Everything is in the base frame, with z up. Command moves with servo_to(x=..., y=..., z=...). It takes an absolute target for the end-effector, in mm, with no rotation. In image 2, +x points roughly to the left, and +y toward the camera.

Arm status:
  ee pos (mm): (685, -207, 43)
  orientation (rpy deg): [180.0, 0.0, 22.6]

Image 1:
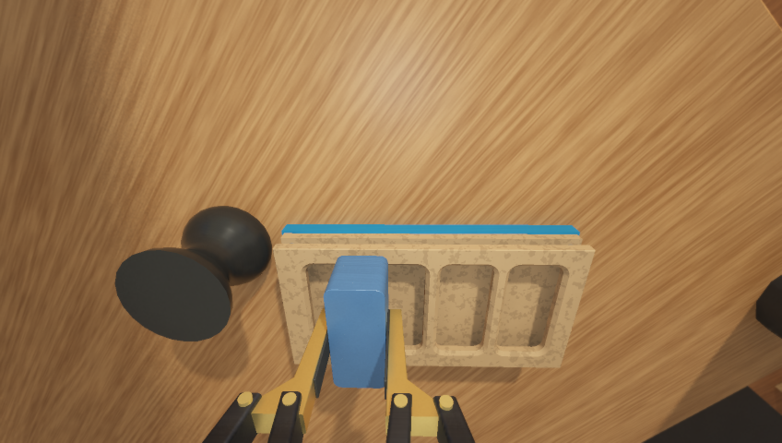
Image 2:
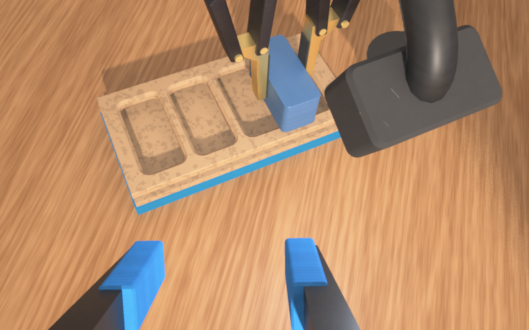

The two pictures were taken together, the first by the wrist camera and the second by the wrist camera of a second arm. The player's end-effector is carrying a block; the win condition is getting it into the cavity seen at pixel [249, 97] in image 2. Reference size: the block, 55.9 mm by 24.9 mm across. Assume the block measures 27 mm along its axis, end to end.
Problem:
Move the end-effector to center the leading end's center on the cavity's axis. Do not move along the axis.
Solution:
servo_to(x=706, y=-211, z=43)
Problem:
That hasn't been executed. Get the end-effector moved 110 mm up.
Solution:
servo_to(x=685, y=-207, z=153)
